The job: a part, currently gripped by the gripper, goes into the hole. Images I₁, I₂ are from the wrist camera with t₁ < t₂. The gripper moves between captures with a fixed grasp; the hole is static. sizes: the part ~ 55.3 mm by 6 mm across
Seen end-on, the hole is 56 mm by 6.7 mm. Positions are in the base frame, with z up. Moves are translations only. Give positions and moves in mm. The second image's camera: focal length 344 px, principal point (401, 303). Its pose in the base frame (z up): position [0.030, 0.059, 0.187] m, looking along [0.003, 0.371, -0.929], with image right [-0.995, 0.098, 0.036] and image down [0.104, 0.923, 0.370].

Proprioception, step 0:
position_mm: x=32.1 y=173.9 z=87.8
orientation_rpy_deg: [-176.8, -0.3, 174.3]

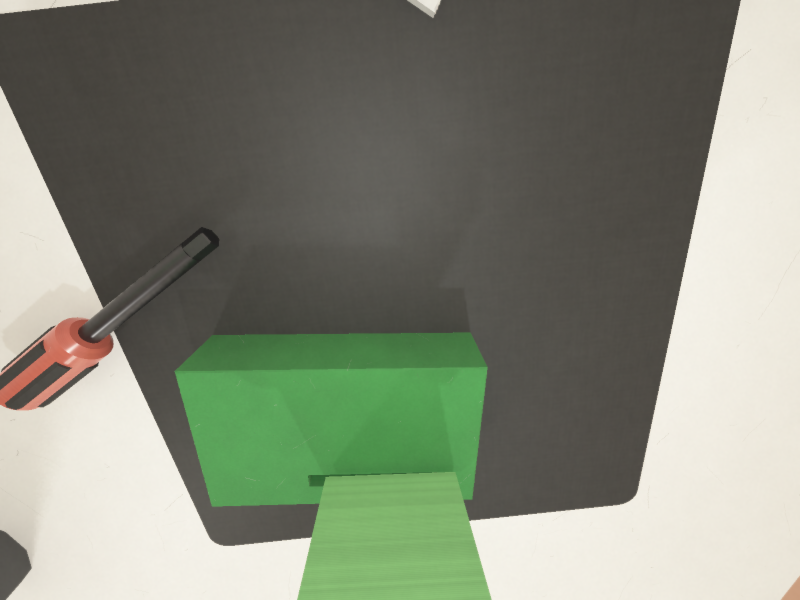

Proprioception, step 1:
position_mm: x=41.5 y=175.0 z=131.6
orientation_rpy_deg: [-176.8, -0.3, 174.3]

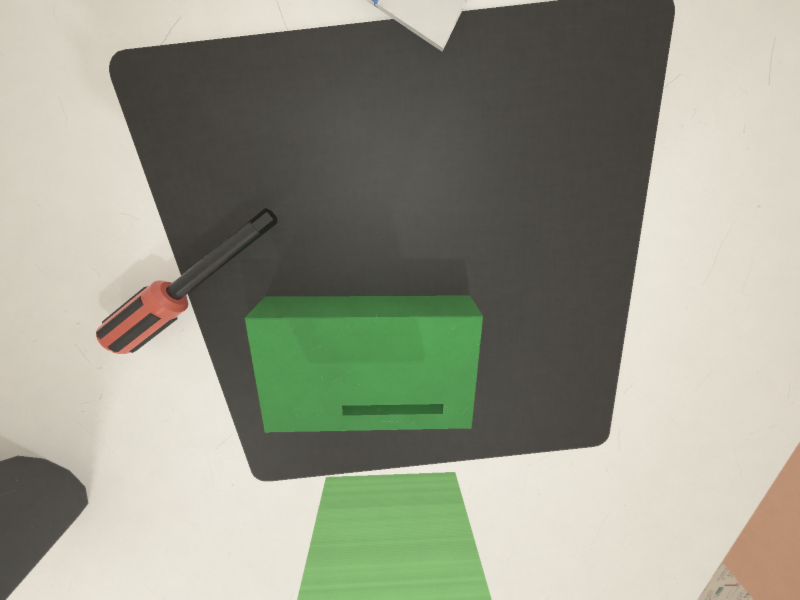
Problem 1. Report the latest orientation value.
[-176.8, -0.3, 174.3]
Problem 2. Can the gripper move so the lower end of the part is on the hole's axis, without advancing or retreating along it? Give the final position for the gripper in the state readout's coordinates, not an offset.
x=40.2 y=175.5 z=131.6
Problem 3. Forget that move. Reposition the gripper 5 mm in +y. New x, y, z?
x=41.5 y=180.0 z=131.6
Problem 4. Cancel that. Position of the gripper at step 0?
x=32.1 y=173.9 z=87.8
